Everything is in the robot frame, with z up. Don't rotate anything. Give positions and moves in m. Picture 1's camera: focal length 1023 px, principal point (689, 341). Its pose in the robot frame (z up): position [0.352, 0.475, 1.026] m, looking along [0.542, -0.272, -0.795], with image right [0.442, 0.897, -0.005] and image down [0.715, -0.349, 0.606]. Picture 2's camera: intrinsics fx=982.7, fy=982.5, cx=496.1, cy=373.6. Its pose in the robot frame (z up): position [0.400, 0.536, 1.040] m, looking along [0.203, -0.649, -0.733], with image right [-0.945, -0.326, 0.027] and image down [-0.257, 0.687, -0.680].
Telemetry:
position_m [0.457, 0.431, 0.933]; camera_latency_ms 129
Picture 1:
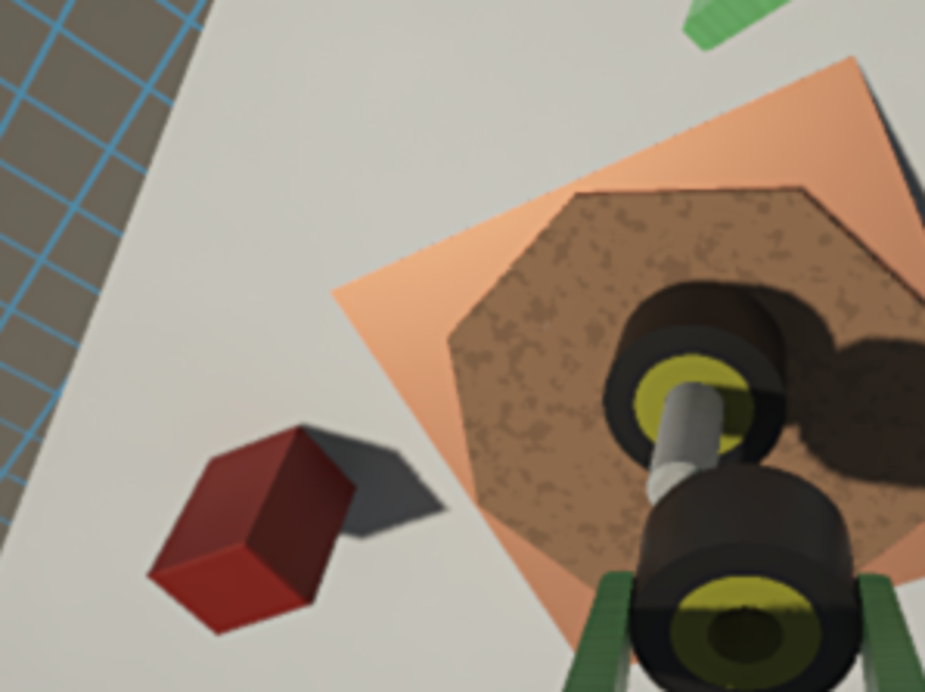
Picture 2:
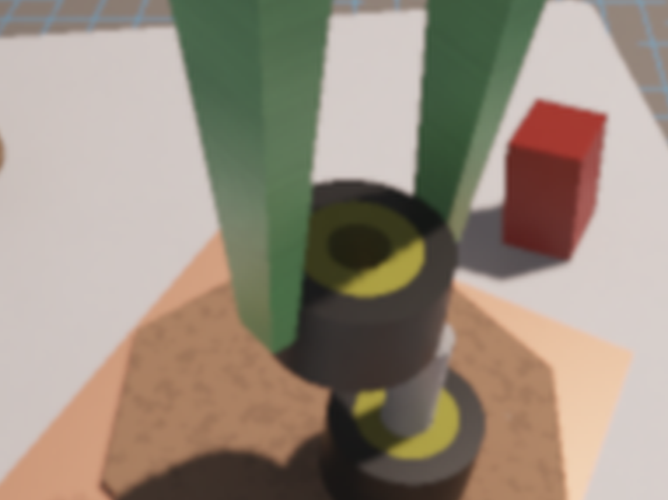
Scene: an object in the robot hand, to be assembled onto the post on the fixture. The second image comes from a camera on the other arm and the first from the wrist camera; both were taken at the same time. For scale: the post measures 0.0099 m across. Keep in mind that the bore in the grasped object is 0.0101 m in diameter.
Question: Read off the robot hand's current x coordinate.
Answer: 0.457
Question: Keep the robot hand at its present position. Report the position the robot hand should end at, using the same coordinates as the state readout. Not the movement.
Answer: [0.457, 0.431, 0.933]
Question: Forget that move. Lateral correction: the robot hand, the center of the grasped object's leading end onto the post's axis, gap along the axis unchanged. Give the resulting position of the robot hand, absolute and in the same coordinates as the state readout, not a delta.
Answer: [0.446, 0.426, 0.931]
